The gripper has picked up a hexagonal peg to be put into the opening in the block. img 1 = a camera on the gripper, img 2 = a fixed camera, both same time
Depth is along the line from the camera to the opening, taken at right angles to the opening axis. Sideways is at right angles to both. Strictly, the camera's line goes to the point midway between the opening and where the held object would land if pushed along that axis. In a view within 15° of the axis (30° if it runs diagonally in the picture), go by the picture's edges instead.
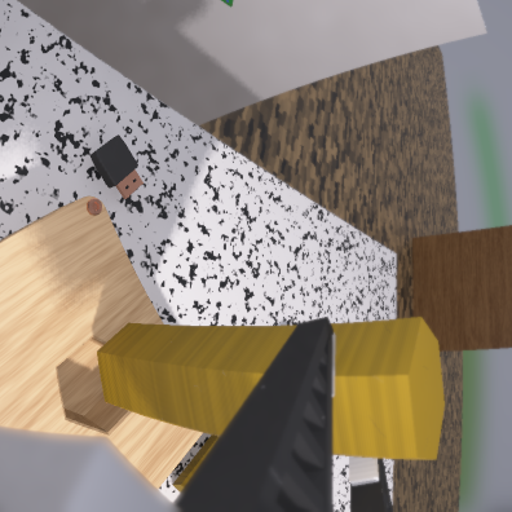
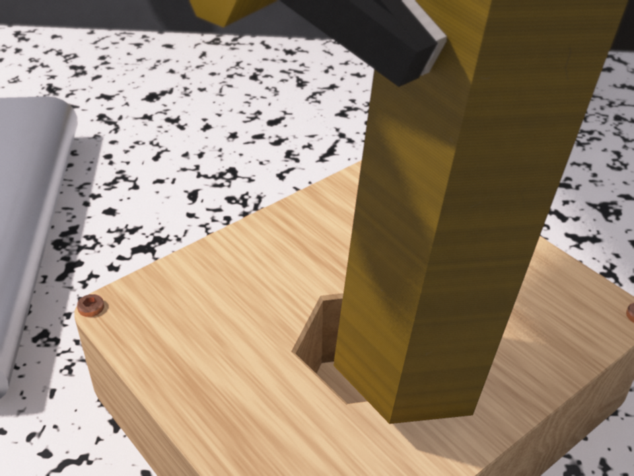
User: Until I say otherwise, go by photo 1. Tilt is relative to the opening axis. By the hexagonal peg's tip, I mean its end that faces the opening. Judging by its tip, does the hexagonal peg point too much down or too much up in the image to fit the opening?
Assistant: down

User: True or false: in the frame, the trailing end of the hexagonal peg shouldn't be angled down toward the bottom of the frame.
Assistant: False

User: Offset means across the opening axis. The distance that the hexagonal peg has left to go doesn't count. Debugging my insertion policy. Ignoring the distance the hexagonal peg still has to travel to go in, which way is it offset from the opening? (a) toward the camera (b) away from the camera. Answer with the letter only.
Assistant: b

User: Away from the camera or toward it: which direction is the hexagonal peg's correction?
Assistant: Toward the camera.

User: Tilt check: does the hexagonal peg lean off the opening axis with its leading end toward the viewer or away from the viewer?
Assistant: toward

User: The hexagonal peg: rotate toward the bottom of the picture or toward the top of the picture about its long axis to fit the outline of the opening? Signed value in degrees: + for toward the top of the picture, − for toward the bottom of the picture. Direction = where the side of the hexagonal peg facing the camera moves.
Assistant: 0
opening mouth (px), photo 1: (100, 386)
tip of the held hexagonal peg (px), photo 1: (134, 370)
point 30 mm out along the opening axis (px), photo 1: (136, 404)
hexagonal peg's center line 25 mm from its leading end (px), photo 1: (172, 377)
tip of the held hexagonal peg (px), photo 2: (413, 358)
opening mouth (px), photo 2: (373, 341)
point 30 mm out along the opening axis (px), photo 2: (380, 255)
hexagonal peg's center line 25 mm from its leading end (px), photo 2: (431, 289)
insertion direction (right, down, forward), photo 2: [-0.01, 0.75, 0.66]
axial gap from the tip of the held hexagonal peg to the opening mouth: 8.1 mm
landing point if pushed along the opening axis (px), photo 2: (410, 380)
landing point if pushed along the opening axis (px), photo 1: (125, 367)
